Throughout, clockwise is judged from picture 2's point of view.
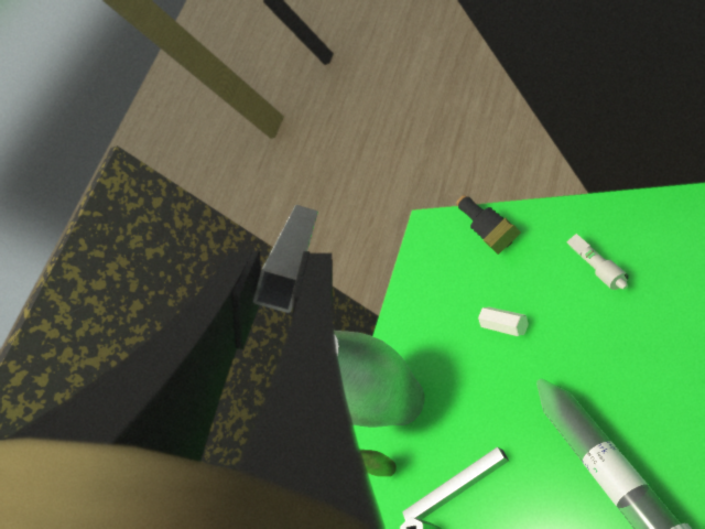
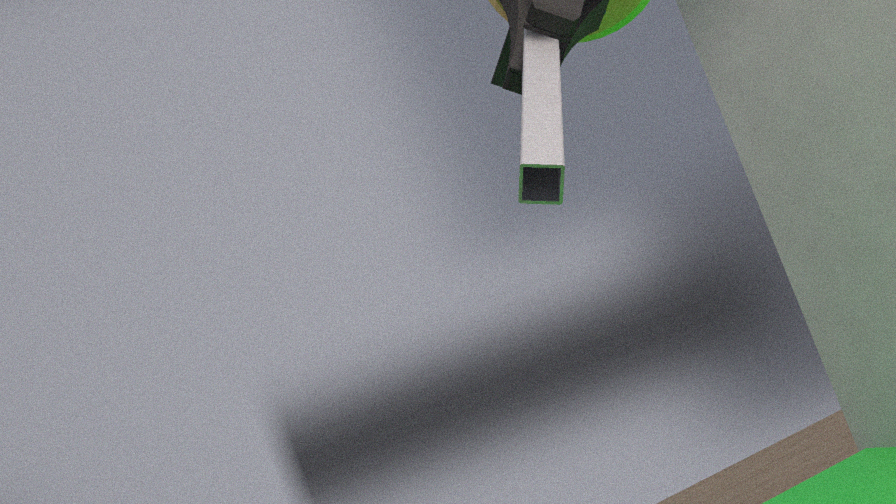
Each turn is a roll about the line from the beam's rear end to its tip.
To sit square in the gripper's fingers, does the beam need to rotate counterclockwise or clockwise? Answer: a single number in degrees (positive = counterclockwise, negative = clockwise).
-16
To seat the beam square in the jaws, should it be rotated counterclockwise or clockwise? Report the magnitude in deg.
clockwise, 16°
